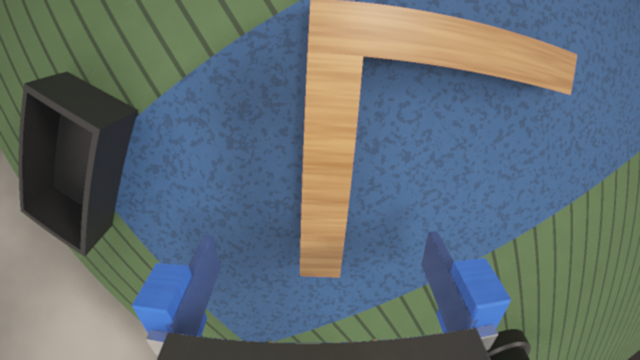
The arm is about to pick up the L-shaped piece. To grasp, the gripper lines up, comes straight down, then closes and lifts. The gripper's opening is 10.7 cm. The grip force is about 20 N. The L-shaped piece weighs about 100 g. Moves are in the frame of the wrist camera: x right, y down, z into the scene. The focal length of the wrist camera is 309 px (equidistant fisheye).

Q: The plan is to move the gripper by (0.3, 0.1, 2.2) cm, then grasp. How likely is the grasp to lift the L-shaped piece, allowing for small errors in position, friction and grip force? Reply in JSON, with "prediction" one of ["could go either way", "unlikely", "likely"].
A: {"prediction": "likely"}
